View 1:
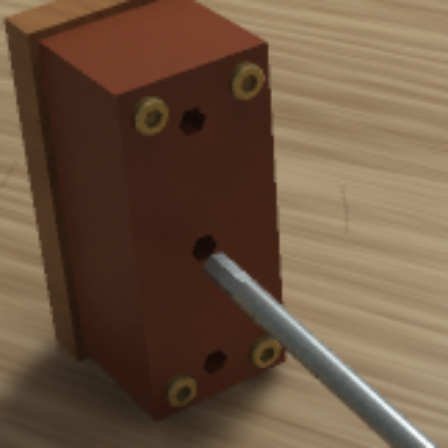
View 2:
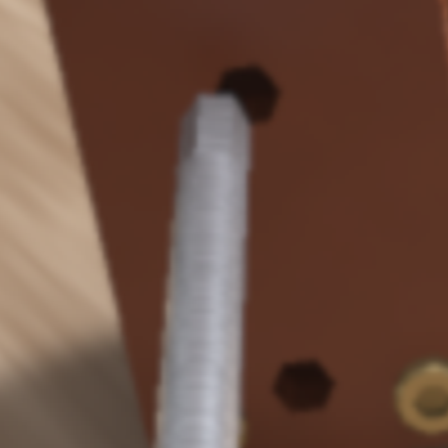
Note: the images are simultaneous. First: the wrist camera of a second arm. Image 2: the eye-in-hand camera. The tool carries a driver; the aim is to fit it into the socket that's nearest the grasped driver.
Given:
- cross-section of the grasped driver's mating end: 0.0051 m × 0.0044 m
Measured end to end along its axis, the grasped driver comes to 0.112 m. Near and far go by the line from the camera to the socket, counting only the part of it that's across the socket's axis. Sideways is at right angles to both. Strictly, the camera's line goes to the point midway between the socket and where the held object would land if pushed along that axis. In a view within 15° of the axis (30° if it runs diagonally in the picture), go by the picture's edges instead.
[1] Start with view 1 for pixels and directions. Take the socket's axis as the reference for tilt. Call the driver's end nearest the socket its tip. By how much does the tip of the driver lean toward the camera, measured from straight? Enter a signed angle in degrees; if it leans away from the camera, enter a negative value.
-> 3.3°

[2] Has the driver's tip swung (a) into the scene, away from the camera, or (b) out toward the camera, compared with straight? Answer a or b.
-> b

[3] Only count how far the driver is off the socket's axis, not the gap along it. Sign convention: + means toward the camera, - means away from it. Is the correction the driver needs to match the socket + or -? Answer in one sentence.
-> The correction is -.

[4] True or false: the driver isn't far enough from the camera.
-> True

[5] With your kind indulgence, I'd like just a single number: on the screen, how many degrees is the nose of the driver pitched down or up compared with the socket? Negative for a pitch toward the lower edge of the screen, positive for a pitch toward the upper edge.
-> +2.6°

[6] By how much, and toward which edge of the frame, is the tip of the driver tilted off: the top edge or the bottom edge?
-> 2.6° toward the top edge

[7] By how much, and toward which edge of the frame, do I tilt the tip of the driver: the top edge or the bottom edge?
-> 2.6° toward the bottom edge

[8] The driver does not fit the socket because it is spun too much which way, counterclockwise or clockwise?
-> clockwise
